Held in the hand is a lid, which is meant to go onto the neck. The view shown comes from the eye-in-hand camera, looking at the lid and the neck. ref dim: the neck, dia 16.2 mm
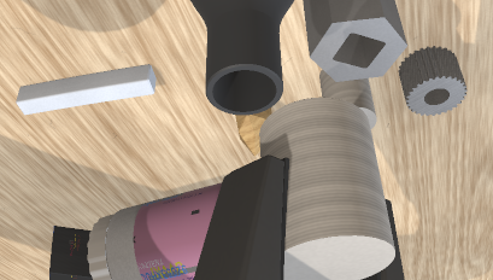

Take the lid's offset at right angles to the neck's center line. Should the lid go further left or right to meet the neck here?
left
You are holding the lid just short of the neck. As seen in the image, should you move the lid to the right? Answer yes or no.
No
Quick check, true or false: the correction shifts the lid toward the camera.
False
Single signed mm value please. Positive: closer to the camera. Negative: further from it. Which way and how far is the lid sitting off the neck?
4.6
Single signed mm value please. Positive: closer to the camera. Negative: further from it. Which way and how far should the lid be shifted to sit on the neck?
-4.6
